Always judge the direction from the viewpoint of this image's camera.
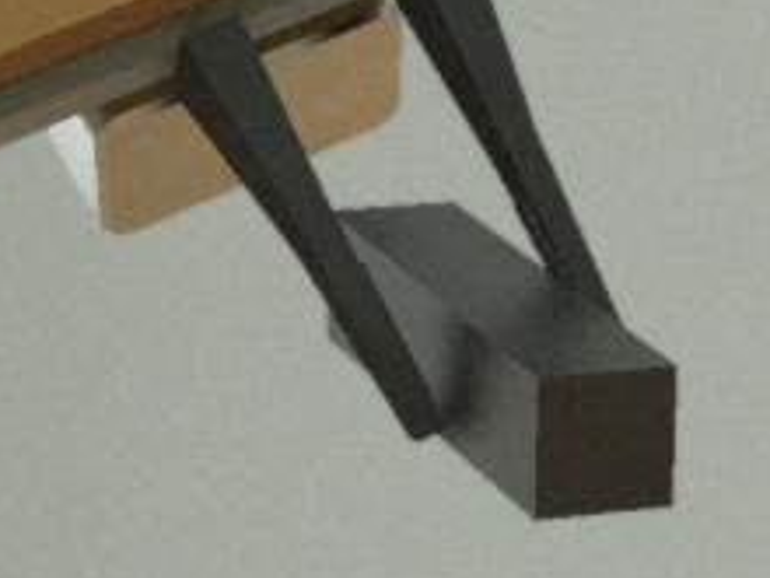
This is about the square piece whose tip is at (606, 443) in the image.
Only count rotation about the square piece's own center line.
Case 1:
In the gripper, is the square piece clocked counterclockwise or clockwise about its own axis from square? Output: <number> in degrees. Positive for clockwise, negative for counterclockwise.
19

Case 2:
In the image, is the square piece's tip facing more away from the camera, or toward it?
toward
